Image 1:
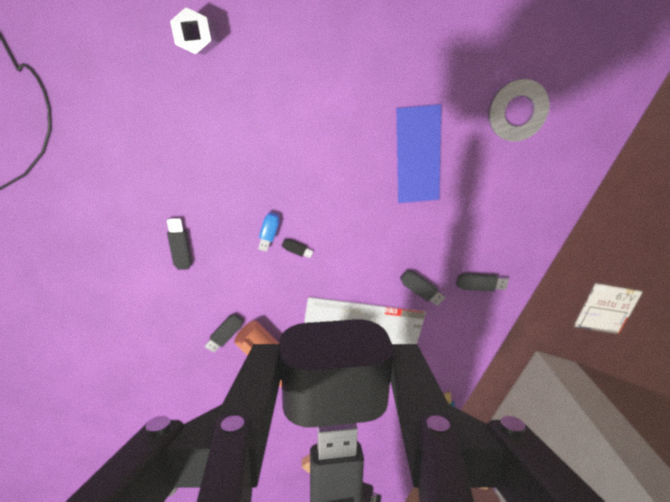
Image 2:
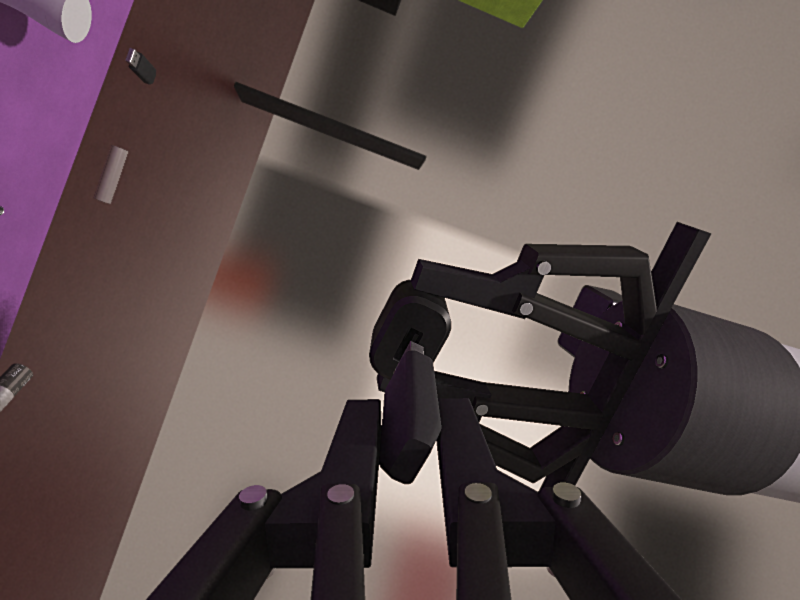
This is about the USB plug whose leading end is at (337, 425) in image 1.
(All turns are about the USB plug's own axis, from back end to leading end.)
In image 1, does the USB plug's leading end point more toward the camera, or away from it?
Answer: toward
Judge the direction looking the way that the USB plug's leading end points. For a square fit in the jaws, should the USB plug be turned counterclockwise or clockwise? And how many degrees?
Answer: counterclockwise, 27°
